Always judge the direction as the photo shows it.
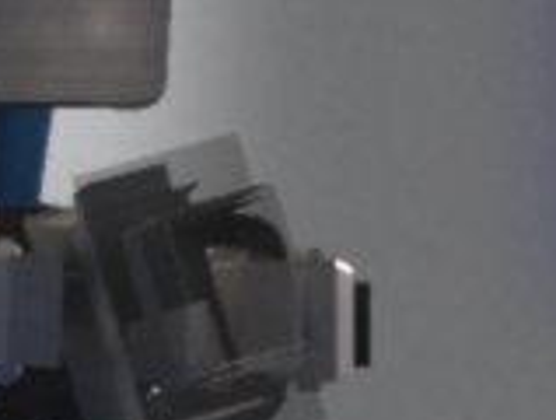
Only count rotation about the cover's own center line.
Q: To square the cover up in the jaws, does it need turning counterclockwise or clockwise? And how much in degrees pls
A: Clockwise, 17 degrees
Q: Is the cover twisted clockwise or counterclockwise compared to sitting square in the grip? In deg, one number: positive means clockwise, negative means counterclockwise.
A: -17
